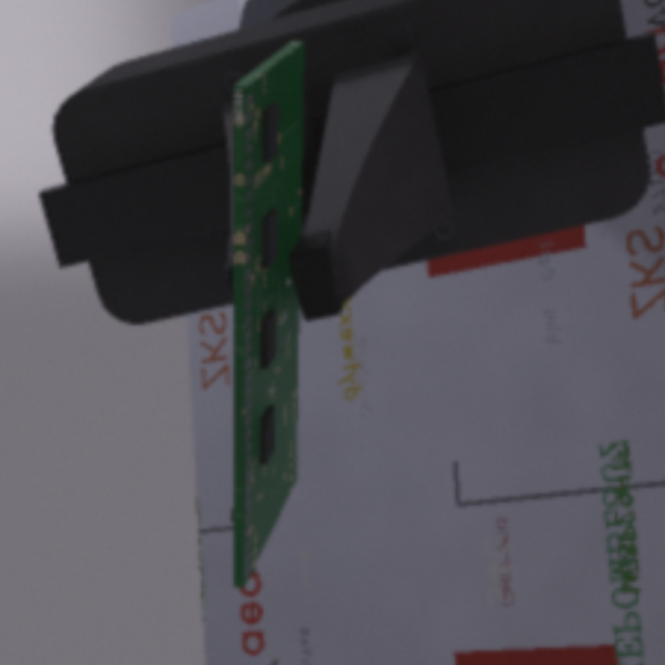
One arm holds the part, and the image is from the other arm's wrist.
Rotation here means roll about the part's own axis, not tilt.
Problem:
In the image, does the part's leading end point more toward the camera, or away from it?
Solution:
toward
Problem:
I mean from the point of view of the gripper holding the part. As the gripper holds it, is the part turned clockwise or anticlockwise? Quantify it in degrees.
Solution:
15° anticlockwise
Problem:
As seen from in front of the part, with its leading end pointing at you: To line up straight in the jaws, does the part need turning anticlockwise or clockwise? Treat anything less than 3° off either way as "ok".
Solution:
anticlockwise
